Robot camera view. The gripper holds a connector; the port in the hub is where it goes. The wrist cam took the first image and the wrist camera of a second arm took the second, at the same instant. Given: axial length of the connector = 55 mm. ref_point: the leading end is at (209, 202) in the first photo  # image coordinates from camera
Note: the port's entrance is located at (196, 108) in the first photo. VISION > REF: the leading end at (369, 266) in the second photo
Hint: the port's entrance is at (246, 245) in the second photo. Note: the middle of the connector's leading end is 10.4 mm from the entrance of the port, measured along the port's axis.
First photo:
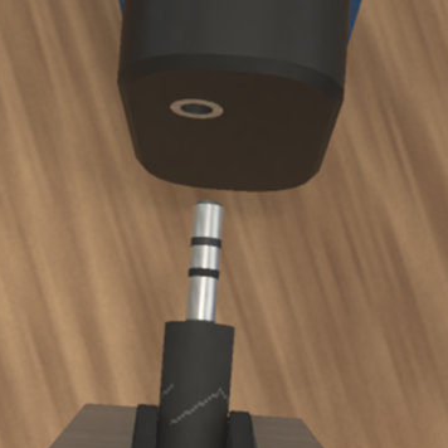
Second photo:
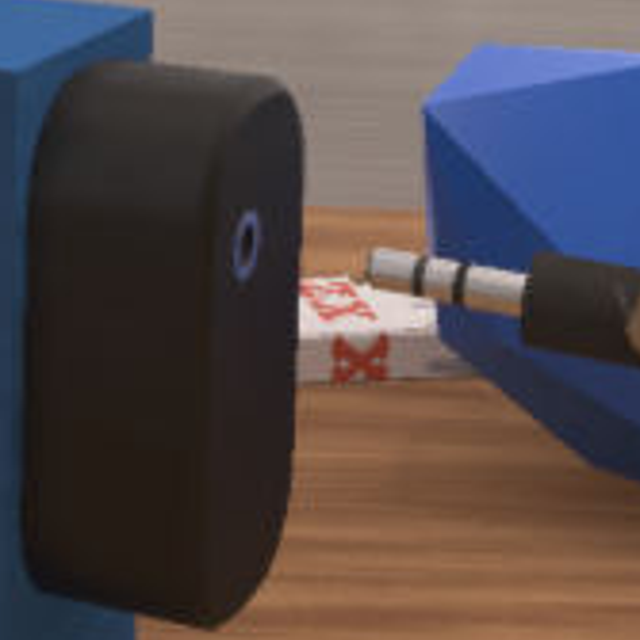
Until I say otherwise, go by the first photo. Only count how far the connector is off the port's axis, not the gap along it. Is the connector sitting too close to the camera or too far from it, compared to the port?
Too far
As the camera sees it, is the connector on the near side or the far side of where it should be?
the far side
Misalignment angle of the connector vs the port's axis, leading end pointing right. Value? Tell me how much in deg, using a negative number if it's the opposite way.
0
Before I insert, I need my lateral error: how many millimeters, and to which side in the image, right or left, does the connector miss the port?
2 mm, right
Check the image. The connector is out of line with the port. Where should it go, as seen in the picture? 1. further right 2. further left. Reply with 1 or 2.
2
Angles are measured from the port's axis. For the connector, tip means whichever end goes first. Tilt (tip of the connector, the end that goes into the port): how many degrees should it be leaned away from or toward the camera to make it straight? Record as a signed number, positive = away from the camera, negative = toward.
2°
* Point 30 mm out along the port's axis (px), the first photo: (177, 372)
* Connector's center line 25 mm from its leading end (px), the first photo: (192, 421)
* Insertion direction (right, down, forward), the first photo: [0.07, -1.00, 0.04]
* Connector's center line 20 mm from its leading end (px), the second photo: (604, 311)
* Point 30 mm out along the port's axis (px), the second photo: (596, 298)
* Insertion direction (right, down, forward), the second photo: [-0.91, -0.08, 0.40]
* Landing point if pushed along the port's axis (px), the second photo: (254, 249)
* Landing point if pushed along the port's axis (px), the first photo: (215, 112)
